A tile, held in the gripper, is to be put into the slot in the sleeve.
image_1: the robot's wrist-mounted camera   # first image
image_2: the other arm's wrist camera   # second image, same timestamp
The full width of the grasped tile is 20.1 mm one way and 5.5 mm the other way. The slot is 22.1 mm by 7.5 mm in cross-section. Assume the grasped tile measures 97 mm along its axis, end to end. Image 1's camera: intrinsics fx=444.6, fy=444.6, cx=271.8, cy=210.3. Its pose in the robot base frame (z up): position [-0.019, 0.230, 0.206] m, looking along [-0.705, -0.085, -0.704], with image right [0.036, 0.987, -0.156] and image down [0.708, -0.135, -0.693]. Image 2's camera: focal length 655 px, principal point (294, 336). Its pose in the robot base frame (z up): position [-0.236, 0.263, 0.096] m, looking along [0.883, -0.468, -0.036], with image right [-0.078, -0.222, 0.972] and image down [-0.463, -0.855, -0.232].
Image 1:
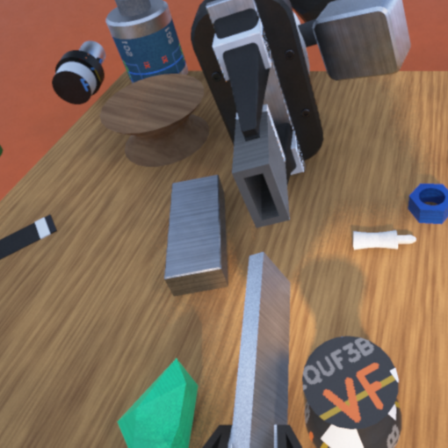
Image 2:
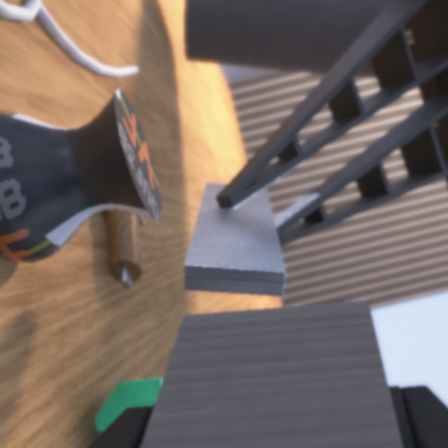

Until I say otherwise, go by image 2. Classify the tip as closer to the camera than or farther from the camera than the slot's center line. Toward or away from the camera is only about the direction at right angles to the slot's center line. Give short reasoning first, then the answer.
Image 2: tip at (234, 281), slot at (280, 347)
Image 1: tip at (270, 269), slot at (262, 197)
Let g be the gap along the axis, d the offset away from image 2's camera, and s the offset to the right in image 2
s ≈ -9.4 mm
In image 2 it looks 12.8 mm out along the axis: 0.49 g - 0.87 d - 0.08 s = 12.8
In image 1 it looks 25.1 mm out along the axis: 0.63 g + 0.38 d - 0.67 s = 25.1
Solving: g = 28.5 mm, d = 2.2 mm
Final answer: farther
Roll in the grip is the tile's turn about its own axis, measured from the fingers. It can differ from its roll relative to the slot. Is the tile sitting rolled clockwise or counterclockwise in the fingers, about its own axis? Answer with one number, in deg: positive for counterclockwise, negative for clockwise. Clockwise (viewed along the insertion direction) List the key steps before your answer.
Across its tip, its midline runs from (184, 277) to (284, 284)
Square in the fingers, that would run from (189, 300) to (281, 261)
So it's rolled about 28° counterclockwise
Final answer: 28
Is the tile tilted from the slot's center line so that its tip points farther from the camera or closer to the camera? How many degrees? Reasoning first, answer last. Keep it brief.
Tip at (234, 281)
50 mm back along its center line: (235, 224)
If it were straight, that would be at (249, 204)
The difference has a component of 20.5 px farther from the camera
At about 3.59 px/mm, that's 20.5 / 3.59 = 5.7 mm
Its tail end leans asin(5.7 / 50) = 7° that way, so its tip points closer to the camera
Final answer: 7 degrees closer
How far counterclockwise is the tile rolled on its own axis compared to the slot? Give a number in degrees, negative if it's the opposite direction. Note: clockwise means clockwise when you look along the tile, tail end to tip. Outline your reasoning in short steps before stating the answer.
Across its tip, its midline runs from (184, 277) to (284, 284)
Matched to the slot, that would run from (184, 287) to (284, 275)
So it's rolled about 11° counterclockwise
Final answer: 11
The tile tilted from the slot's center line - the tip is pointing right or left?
right
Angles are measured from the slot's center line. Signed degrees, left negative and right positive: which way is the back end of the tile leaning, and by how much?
-4°
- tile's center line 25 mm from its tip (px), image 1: (266, 334)
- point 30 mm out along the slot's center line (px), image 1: (262, 254)
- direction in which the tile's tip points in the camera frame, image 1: [0.04, -0.73, 0.68]
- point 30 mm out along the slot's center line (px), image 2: (282, 273)
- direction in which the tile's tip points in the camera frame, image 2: [0.08, 0.38, -0.92]
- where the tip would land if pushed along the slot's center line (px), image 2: (221, 352)
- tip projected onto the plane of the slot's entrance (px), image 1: (269, 215)
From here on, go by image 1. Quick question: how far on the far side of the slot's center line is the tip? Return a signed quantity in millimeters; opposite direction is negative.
9.3
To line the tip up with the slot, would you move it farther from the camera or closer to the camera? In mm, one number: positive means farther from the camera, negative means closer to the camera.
-9.3
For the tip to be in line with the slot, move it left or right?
left
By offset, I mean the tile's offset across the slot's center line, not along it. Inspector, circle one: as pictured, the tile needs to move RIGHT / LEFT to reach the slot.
Left
